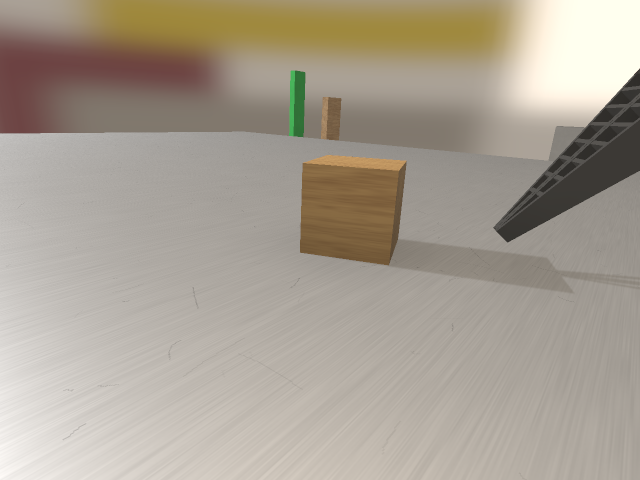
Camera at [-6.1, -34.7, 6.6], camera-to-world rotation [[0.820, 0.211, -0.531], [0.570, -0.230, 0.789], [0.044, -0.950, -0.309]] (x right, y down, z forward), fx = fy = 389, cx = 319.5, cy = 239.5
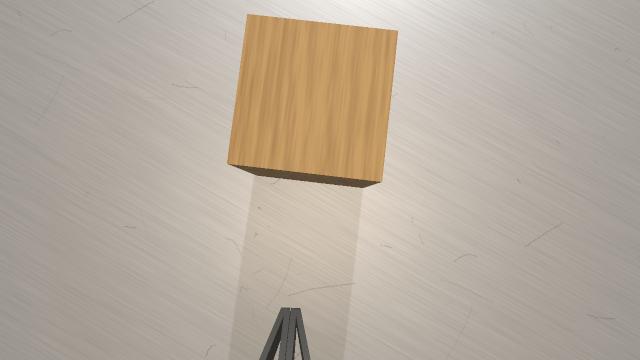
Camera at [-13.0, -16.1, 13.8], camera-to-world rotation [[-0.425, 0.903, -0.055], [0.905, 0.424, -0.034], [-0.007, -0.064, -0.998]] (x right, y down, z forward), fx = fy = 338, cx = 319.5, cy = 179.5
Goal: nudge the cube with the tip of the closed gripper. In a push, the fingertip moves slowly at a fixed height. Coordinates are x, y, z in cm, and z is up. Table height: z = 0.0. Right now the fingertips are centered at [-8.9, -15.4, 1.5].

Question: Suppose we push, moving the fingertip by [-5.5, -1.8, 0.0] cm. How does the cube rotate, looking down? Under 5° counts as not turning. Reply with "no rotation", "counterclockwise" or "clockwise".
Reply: no rotation

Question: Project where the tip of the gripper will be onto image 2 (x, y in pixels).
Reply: [309, 154]

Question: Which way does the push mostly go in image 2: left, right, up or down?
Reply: up

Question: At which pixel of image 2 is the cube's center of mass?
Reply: [315, 115]
